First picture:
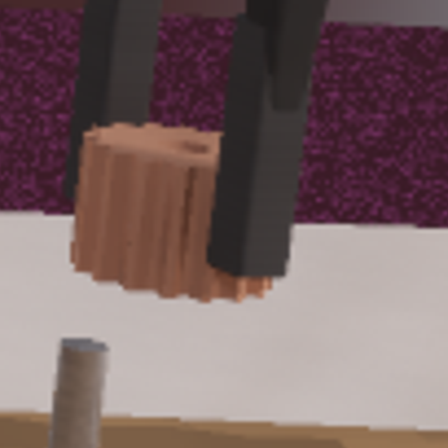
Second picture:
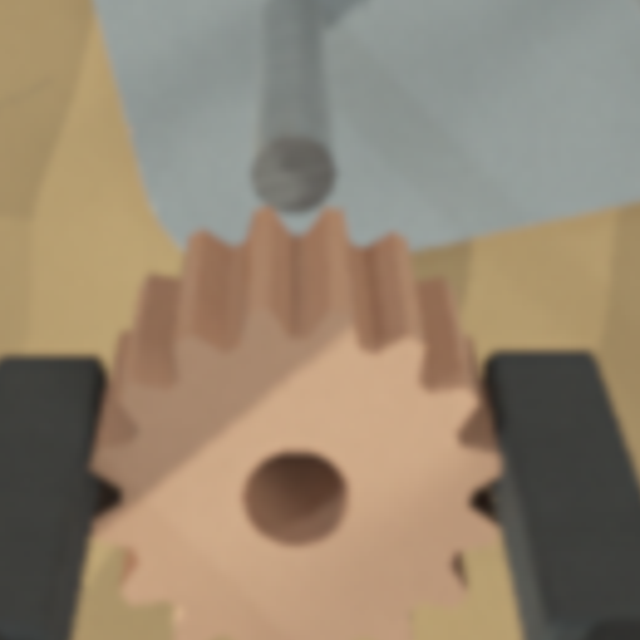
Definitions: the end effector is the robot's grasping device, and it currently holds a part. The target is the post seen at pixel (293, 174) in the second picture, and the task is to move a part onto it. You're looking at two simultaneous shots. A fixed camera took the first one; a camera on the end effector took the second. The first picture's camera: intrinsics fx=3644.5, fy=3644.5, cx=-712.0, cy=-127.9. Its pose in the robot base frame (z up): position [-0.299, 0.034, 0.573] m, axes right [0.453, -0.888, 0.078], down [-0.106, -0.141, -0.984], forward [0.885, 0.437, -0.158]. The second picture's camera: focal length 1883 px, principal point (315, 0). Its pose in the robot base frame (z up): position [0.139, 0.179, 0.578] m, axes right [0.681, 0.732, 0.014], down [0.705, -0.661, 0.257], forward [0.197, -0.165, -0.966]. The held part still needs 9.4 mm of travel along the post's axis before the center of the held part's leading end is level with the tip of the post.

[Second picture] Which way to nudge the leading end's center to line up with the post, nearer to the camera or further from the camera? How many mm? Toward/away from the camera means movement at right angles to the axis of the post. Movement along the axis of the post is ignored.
nearer, 12.2 mm

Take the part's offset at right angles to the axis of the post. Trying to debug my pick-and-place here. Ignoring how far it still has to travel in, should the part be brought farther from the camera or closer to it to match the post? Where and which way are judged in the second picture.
Closer

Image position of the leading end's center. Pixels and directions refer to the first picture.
(169, 274)

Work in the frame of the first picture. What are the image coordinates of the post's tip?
(84, 344)

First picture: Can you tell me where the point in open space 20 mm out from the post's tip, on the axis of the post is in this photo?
(101, 200)

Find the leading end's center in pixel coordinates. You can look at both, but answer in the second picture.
(295, 374)

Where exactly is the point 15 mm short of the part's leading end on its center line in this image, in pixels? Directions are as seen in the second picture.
(296, 476)

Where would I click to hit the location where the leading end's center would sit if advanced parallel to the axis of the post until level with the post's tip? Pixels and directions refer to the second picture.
(294, 320)

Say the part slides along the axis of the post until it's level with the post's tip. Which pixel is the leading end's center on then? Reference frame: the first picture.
(161, 342)

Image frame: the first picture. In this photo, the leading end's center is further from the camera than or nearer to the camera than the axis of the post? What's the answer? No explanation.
further
